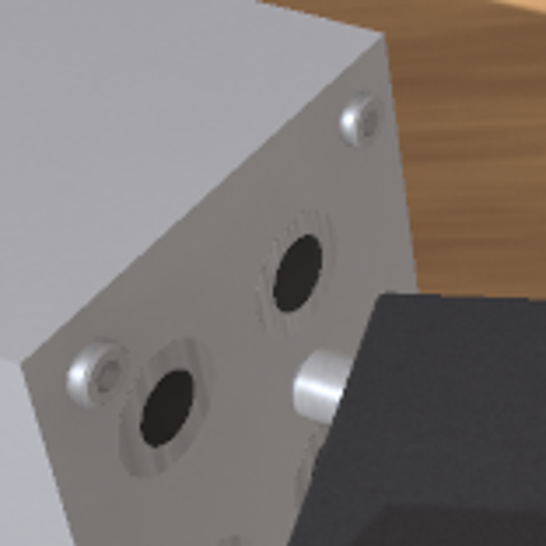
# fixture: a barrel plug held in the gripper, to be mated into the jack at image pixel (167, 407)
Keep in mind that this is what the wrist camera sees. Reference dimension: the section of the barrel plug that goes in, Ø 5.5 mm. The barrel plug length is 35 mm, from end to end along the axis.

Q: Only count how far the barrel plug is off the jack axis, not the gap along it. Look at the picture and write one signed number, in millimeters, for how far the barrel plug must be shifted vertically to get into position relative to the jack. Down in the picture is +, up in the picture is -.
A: +5.2 mm
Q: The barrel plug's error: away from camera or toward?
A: Away from the camera.
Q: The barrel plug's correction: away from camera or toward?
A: Toward the camera.
